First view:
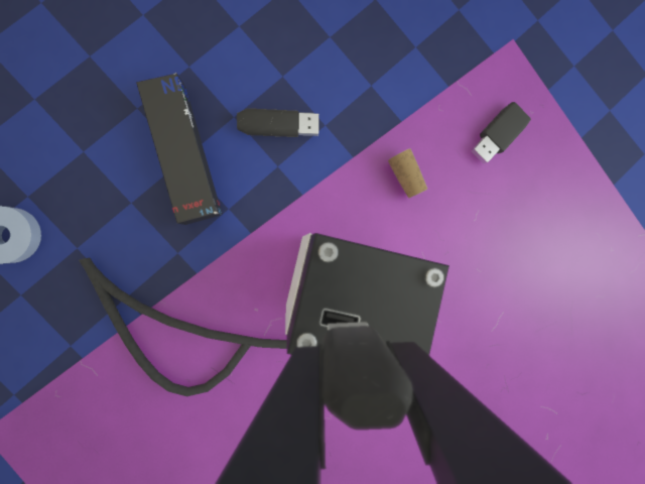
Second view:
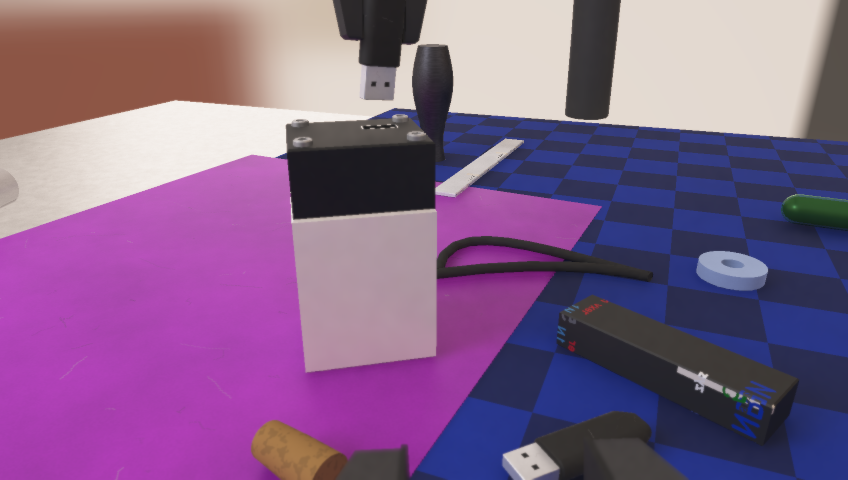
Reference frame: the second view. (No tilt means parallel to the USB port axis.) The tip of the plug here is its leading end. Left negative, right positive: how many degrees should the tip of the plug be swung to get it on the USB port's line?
7°

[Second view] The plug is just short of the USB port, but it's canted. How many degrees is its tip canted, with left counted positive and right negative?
+7°

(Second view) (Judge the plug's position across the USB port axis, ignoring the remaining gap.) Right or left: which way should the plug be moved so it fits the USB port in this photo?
right
